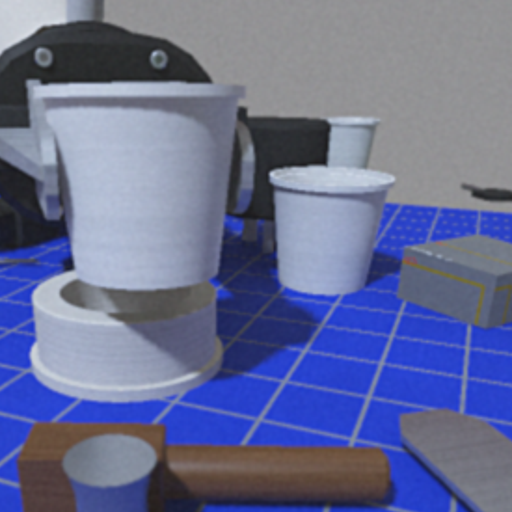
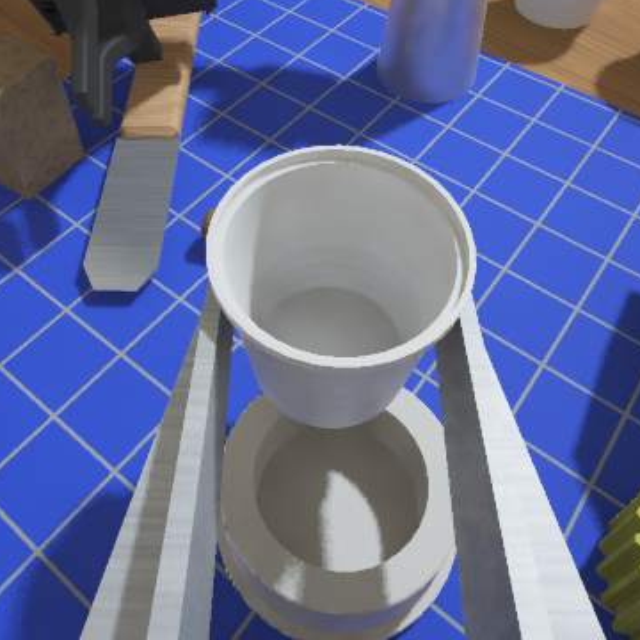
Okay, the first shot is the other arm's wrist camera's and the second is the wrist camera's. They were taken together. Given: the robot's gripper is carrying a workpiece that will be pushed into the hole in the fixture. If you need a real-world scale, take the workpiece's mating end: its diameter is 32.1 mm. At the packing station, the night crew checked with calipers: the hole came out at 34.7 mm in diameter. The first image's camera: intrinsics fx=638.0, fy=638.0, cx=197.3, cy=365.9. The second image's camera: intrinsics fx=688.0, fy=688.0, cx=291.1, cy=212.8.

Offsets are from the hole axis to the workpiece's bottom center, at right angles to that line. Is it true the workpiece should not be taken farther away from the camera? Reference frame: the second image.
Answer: Yes
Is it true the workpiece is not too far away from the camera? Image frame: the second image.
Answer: No
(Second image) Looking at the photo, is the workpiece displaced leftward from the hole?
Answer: Yes
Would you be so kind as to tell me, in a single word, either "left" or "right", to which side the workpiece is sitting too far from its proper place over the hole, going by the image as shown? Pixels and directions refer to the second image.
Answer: left
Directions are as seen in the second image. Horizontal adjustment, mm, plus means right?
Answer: 5.0 mm
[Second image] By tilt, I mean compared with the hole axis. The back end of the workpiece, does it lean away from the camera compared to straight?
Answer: No
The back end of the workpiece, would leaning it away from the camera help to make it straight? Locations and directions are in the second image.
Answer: Yes
